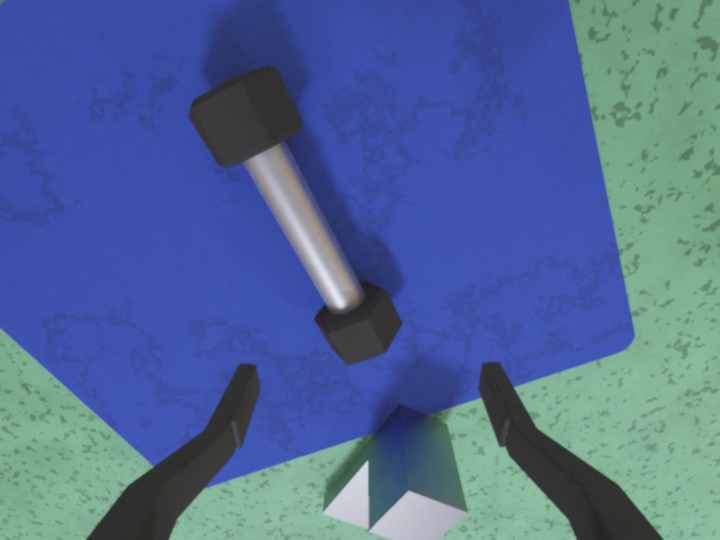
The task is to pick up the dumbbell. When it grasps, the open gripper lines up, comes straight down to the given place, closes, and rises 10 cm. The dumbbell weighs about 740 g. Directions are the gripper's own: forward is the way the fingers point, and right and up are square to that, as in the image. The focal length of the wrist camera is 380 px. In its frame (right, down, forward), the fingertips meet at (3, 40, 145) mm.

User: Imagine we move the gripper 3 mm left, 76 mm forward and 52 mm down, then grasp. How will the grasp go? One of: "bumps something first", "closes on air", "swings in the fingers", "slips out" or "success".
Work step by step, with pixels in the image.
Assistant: Open fingertips: (295, 354) and (430, 353)
Their height above the table: 36 mm
Way in: clear.
The fingers overlap it by 8 mm from their tips.
They meet a corner or a slope.
That's too steep for friction to hold.
Answer: slips out

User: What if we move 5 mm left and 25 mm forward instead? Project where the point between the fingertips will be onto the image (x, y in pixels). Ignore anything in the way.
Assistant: (357, 335)

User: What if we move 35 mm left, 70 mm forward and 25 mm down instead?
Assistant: (306, 324)

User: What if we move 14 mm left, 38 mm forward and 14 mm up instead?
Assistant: (335, 293)
